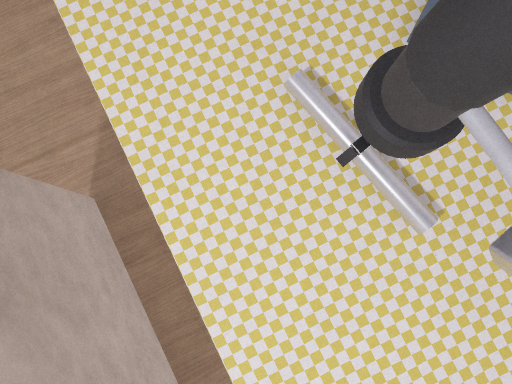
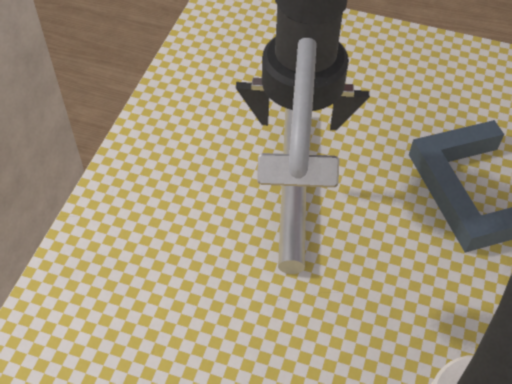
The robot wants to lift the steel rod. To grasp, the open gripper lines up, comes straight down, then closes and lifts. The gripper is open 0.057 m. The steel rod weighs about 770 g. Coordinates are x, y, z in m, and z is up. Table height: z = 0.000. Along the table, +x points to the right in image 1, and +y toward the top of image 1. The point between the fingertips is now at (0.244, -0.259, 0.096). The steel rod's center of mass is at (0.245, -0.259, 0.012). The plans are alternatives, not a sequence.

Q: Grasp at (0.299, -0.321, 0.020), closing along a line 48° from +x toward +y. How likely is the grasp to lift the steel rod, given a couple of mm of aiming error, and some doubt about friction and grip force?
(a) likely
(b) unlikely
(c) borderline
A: b

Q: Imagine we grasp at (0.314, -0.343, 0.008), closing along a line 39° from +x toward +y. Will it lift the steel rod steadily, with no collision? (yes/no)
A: no

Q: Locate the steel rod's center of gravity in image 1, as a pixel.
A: (359, 150)

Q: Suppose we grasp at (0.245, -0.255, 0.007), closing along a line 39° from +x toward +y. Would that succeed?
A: Yes

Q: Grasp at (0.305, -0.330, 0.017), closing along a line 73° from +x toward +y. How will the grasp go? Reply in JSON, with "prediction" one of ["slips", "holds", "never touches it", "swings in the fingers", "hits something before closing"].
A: {"prediction": "slips"}

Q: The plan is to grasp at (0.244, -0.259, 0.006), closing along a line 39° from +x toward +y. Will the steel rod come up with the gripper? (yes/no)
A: yes

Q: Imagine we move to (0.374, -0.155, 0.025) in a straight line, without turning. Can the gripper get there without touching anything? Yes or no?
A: Yes

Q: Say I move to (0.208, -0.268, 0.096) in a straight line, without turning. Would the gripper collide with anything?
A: No.
